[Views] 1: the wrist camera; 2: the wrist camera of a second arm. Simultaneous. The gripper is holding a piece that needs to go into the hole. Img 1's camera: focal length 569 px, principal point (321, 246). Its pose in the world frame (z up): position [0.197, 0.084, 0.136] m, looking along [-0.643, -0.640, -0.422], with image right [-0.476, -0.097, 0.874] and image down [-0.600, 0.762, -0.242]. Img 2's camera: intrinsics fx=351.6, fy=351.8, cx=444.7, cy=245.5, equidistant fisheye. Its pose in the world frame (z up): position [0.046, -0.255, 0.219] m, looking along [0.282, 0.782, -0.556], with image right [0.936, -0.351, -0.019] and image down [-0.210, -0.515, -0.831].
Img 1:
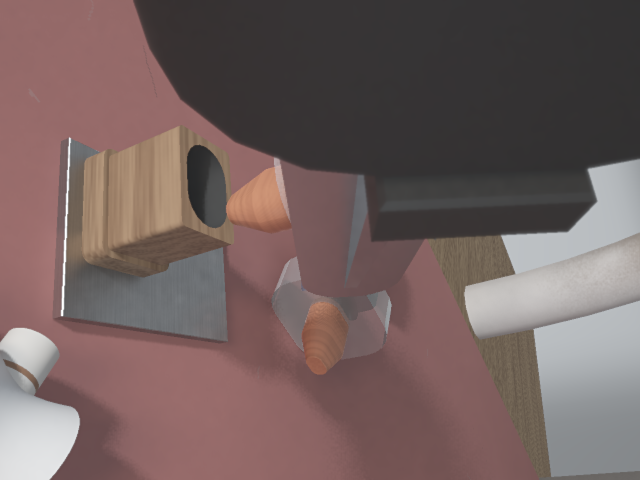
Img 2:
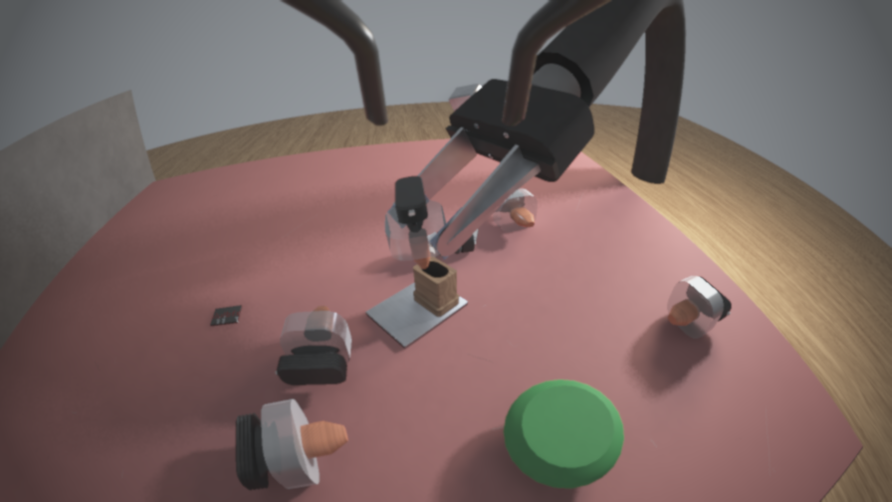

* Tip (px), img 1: (234, 209)
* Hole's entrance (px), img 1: (207, 186)
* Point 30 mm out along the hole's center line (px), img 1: (295, 154)
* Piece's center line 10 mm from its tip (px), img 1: (264, 202)
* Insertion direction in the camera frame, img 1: [-0.87, 0.24, 0.42]
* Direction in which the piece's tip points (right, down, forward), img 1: [-0.92, 0.19, 0.34]
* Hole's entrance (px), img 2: (434, 269)
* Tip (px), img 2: (423, 264)
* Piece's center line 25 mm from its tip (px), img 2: (418, 240)
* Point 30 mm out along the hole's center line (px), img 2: (433, 239)
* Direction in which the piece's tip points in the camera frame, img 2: [0.11, 0.79, 0.60]
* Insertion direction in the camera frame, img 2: [0.02, 0.83, 0.56]
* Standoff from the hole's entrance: 4.5 mm
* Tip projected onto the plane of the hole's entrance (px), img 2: (423, 269)
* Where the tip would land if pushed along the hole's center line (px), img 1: (222, 213)
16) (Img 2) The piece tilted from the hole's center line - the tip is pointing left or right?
Right
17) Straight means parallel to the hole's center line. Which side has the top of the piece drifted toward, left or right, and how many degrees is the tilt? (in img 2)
Left, 6°
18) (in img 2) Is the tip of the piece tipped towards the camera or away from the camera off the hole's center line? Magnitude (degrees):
3 degrees away
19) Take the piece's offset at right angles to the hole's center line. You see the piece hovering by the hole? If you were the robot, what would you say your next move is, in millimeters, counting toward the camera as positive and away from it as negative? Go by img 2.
+1.1 mm
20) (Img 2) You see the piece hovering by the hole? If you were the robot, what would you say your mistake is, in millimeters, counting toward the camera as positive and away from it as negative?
-1.1 mm
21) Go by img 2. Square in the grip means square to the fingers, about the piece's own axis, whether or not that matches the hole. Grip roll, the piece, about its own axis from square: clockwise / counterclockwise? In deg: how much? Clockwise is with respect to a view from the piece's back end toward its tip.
31 degrees clockwise
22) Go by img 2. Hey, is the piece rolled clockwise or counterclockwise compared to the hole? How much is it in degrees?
37 degrees clockwise
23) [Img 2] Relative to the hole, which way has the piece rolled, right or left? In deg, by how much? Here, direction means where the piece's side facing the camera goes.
37 degrees left
